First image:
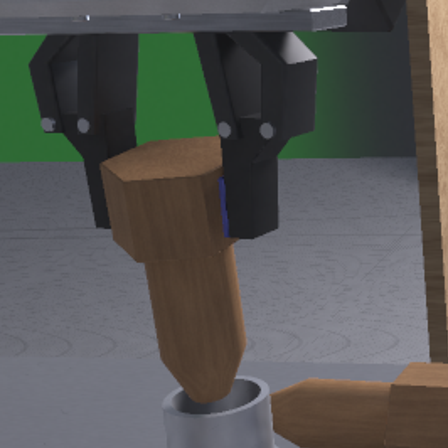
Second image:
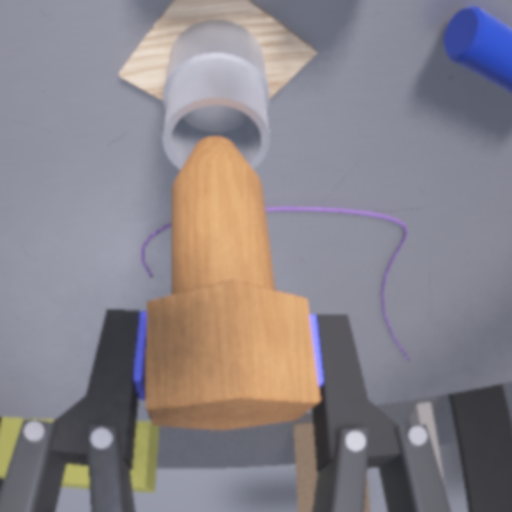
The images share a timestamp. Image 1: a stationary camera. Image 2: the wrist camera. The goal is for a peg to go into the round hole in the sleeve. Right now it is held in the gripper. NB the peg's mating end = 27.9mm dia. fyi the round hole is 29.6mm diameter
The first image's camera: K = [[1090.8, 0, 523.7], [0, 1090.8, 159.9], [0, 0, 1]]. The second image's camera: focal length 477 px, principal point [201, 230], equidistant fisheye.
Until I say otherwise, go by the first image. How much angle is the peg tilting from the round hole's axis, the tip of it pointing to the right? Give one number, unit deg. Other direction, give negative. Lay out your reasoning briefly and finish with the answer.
Tip at [210, 392]
50 mm back along its center line: [189, 256]
If it were straight, that would be at [195, 249]
The difference has a component of 6.3 px to the left
At about 3.23 px/mm, that's 6.3 / 3.23 = 2.0 mm
Its back end leans asin(2.0 / 50) = 2° that way, so its tip points to the right
Final answer: 2

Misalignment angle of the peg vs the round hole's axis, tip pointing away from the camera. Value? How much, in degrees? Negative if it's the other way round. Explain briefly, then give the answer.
Tip at [210, 392]
50 mm back along its center line: [189, 256]
If it were straight, that would be at [195, 249]
The difference has a component of 5.4 px nearer to the camera
At about 0.79 px/mm, that's 5.4 / 0.79 = 6.8 mm
Its back end leans asin(6.8 / 50) = 8° that way, so its tip points further from the camera
Final answer: 8

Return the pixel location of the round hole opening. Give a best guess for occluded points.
[216, 395]

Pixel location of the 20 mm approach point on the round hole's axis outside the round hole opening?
[210, 339]

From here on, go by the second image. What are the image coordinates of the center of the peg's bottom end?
[214, 150]

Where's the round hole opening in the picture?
[216, 141]

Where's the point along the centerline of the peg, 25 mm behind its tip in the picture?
[218, 213]

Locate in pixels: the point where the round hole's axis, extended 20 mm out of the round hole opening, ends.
[216, 184]

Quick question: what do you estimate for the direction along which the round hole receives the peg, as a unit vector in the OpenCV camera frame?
[0.02, -0.77, 0.64]

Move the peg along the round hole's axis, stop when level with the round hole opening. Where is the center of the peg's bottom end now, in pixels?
[214, 146]

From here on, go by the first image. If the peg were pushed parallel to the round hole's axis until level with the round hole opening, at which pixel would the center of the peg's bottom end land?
[211, 397]

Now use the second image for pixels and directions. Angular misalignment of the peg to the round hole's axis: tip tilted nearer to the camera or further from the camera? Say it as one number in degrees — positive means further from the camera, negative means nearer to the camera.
-8

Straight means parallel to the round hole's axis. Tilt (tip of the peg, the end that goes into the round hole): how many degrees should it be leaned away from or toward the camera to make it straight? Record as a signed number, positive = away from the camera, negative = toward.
8°
